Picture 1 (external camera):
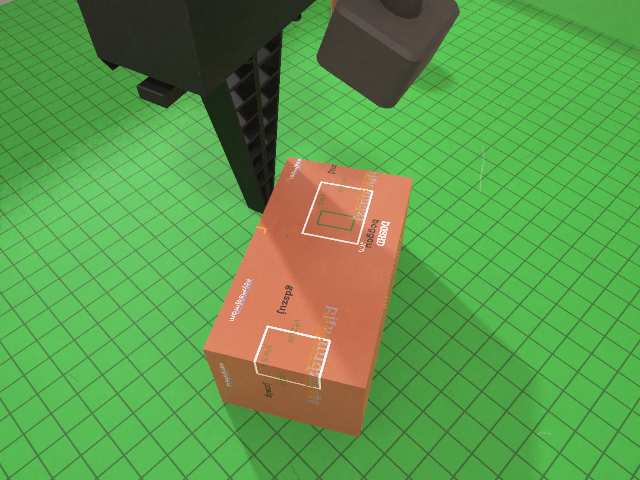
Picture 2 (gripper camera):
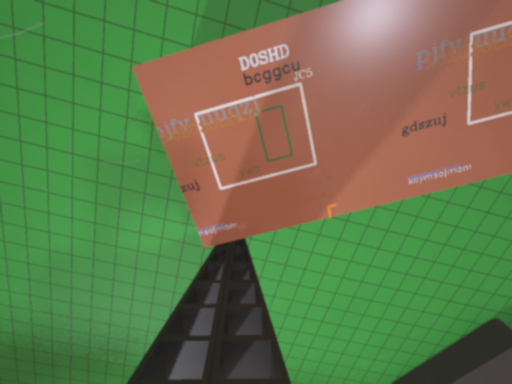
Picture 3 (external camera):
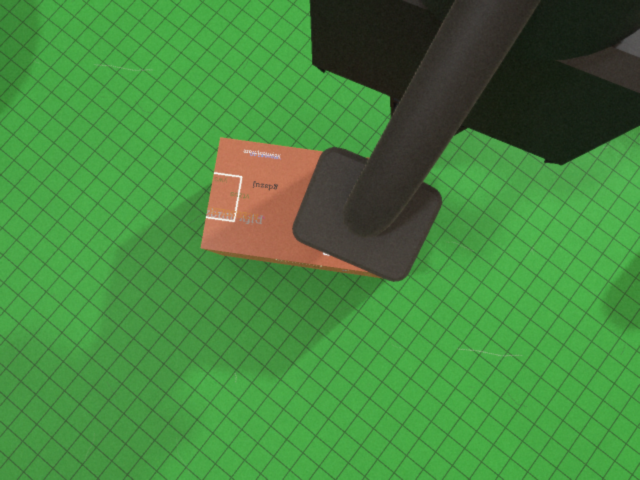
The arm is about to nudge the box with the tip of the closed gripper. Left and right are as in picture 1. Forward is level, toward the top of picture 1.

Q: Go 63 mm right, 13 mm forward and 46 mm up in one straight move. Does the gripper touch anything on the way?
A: Yes
